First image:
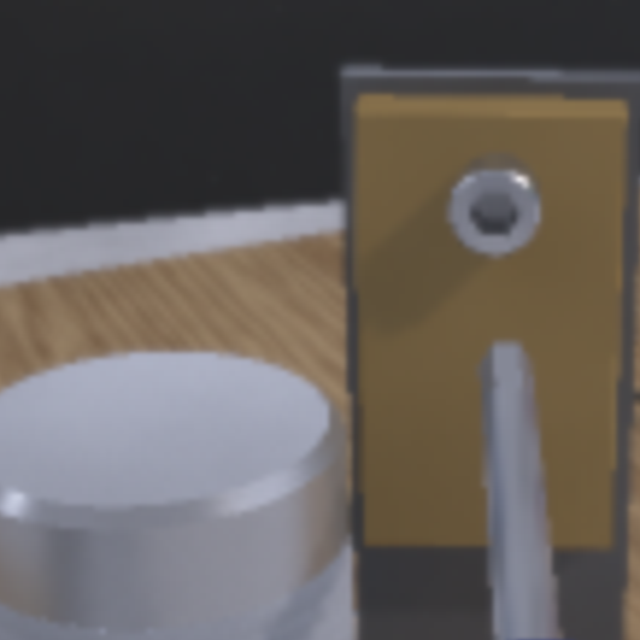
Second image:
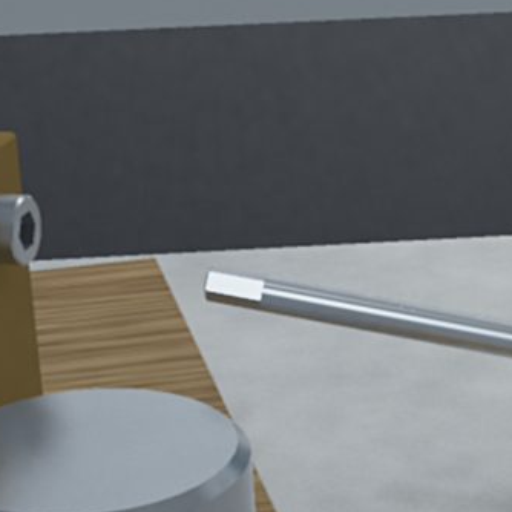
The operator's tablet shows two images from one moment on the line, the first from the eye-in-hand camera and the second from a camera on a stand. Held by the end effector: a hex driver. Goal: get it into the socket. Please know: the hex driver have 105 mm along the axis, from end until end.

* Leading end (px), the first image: (505, 362)
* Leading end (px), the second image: (208, 282)
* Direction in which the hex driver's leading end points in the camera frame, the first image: [-0.12, -0.54, 0.83]
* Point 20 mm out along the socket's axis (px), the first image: (487, 263)
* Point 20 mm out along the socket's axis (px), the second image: (135, 237)
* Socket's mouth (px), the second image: (27, 230)
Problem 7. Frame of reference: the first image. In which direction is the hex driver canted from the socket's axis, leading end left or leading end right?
Left
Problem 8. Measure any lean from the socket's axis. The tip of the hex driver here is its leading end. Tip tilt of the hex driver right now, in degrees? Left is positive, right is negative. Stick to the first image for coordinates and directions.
+5°
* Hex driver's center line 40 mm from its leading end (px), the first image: (521, 566)
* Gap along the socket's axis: 31.7 mm
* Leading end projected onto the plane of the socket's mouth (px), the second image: (38, 271)
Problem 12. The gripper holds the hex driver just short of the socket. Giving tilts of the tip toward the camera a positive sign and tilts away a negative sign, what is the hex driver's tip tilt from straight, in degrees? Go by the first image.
+8°
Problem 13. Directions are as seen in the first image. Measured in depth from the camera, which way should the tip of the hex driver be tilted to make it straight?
Away from the camera
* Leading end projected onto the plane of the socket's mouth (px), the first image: (513, 273)
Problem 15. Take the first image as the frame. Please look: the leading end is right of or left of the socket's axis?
Right
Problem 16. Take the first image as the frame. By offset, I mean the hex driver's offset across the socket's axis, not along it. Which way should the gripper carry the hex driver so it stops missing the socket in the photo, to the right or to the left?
It should carry it to the left.
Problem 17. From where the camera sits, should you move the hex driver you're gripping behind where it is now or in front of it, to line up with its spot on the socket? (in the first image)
In front
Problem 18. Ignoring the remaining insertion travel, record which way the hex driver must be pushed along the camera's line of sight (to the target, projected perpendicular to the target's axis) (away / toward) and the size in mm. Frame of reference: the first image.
Toward, 8.1 mm
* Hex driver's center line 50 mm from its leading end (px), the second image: (492, 336)
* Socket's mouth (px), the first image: (494, 214)
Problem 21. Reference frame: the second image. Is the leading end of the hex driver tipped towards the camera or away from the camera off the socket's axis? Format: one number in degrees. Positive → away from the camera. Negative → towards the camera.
-7
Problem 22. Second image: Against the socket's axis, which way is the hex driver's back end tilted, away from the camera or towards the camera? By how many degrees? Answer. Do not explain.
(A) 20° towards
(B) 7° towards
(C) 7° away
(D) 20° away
C
